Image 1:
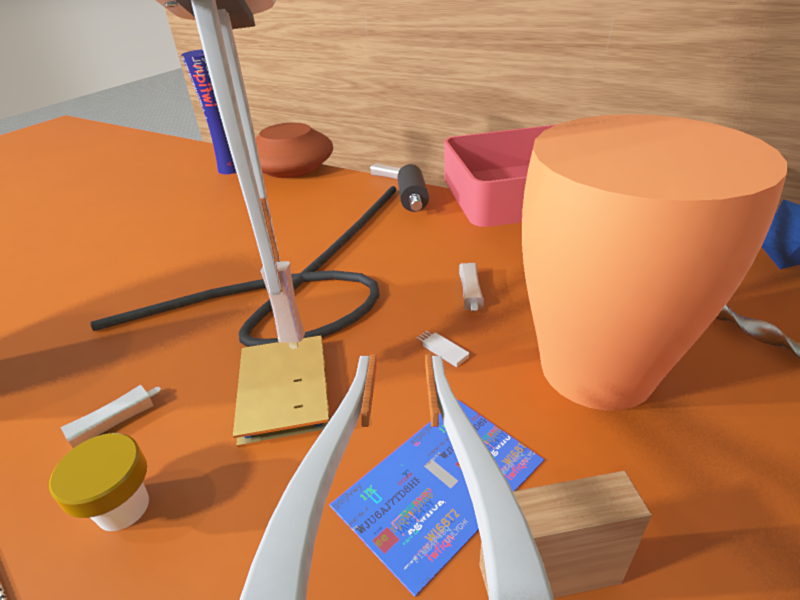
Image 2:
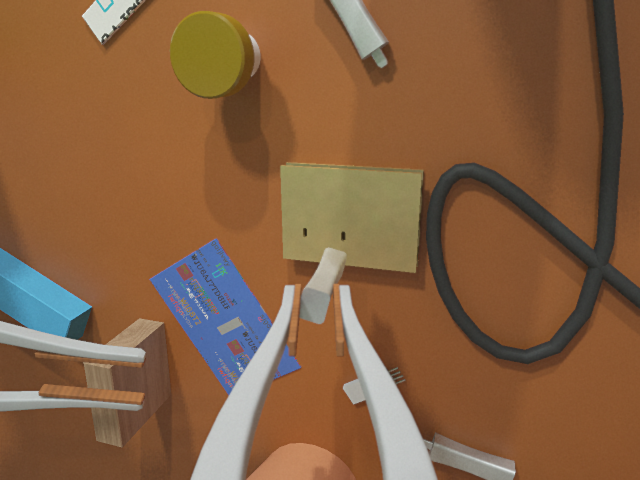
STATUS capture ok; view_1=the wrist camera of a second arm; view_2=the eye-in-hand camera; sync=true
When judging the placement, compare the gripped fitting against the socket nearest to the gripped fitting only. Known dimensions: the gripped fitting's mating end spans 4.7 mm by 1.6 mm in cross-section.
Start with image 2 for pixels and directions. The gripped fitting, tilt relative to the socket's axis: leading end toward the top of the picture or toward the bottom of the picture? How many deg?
Down, 1°
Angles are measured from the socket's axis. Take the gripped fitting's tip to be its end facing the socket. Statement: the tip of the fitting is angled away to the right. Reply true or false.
false
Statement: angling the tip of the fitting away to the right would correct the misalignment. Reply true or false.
true
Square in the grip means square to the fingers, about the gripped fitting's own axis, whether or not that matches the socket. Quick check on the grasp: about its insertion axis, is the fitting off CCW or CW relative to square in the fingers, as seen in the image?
CW
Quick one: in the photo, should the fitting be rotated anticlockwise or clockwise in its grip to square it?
It should be rotated anticlockwise in its grip.
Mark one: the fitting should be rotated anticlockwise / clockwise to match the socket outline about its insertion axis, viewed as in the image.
anticlockwise
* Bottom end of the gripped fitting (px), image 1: (294, 348)
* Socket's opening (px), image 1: (297, 380)
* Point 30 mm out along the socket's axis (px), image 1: (287, 339)
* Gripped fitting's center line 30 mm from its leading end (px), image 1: (283, 299)
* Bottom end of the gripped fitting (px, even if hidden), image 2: (336, 257)
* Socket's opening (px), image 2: (343, 236)
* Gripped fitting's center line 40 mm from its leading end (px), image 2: (318, 295)
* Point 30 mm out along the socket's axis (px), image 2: (325, 259)
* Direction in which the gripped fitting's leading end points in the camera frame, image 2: [0.20, -0.30, 0.93]
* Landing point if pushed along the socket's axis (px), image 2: (347, 240)
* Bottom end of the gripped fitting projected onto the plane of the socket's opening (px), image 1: (301, 377)
